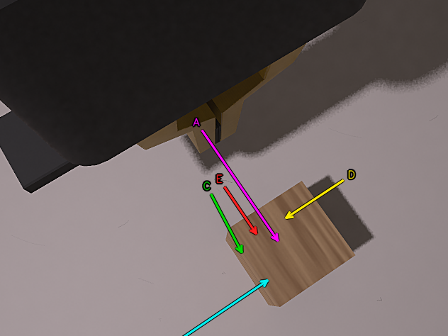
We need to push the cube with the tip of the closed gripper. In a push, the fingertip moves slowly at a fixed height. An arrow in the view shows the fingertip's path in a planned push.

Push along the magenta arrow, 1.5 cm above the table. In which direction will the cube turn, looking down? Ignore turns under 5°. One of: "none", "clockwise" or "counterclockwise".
none

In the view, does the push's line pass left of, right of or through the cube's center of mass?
Through it
